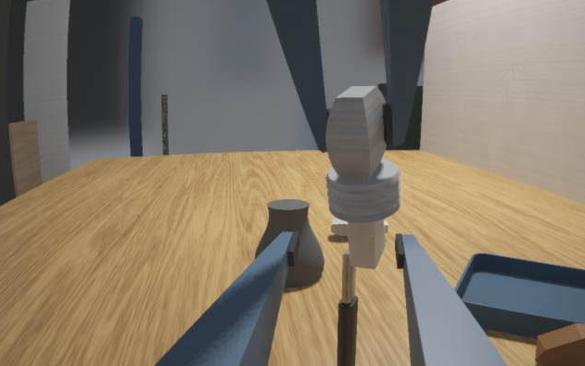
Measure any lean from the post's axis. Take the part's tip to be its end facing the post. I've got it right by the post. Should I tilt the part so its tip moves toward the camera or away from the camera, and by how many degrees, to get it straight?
Tip toward the camera, 14°
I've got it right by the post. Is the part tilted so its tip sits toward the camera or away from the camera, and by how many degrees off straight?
Tip away from the camera, 14°
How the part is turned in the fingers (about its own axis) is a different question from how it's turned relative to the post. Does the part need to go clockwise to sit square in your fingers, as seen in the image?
No
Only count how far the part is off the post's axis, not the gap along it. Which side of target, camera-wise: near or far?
Near.
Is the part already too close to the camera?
Yes
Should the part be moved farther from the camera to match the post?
Yes
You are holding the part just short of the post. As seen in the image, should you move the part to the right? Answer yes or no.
No
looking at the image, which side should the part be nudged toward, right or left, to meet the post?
left
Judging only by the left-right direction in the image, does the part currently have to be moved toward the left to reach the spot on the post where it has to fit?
Yes
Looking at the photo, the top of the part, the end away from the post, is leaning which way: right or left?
left
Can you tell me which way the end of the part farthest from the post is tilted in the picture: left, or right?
Left
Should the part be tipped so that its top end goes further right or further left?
right
